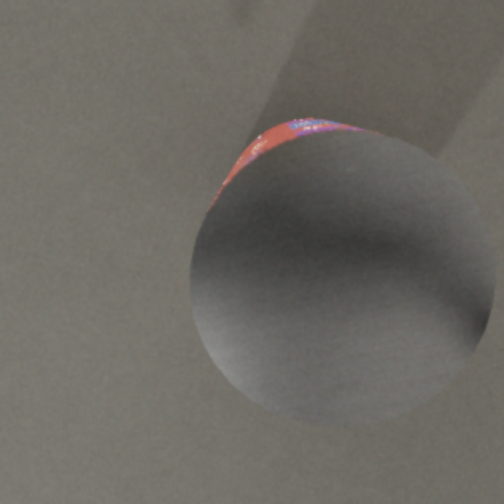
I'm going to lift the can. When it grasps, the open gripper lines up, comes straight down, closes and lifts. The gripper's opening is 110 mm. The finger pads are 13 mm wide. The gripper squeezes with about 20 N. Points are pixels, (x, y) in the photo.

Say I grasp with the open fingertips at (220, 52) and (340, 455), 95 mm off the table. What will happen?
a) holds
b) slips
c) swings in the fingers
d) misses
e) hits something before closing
a
